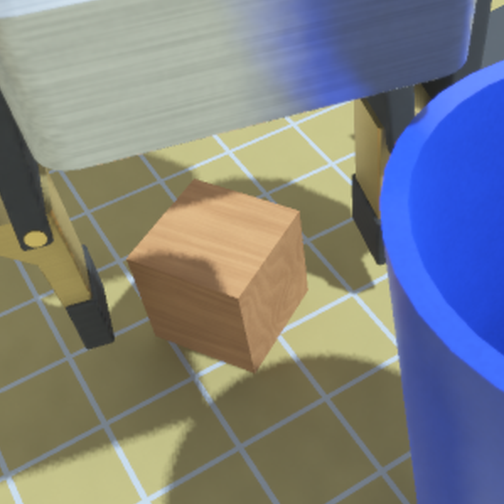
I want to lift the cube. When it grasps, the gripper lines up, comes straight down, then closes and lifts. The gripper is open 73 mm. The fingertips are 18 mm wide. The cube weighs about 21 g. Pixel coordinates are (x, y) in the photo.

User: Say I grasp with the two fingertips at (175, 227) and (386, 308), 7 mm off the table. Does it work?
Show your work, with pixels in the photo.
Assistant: Way in: clear.
The fingers overlap it by 26 mm from their tips.
Width at the pads: 33 mm
Once gripped, the pads press on it head-on.
Weight: about 21 g
Center of mass: (224, 275), 14 mm horizontally from the middle of where it's gripped
The pads can hold that.
Answer: Yes.
